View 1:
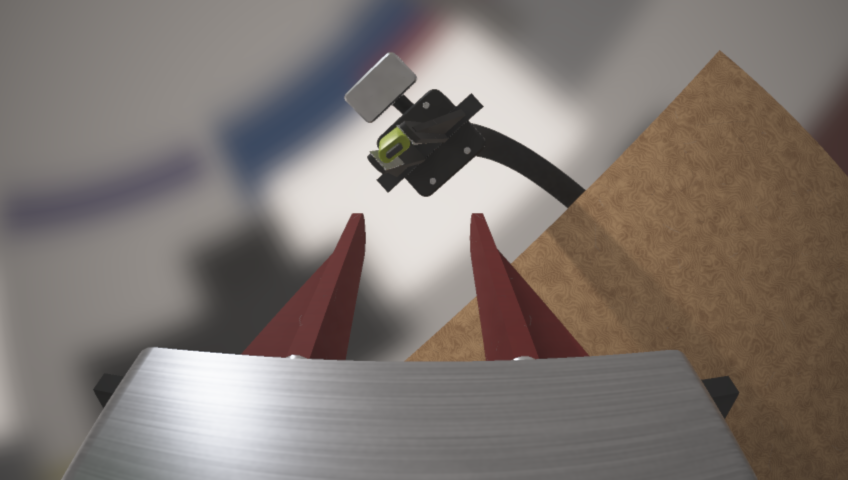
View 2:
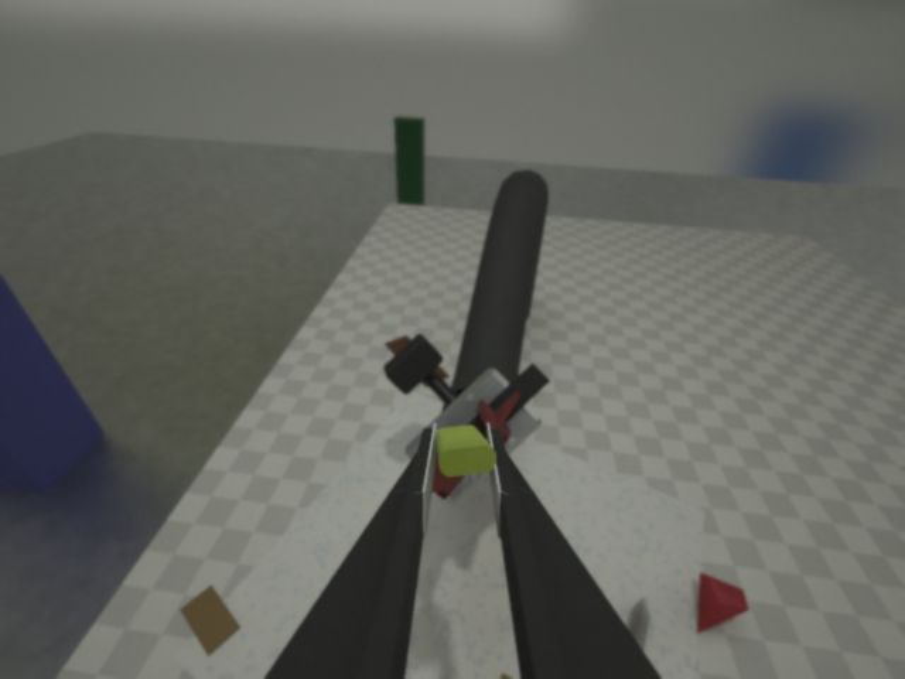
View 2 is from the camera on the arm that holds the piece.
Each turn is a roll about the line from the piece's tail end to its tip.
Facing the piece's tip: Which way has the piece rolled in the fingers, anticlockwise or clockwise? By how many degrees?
5.9° clockwise

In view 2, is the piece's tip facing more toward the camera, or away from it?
Away

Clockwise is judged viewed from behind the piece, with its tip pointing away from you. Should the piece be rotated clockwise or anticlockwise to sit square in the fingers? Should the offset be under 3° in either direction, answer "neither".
Clockwise

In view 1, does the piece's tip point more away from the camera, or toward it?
Toward

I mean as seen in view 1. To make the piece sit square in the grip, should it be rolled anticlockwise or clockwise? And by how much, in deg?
5.9° anticlockwise
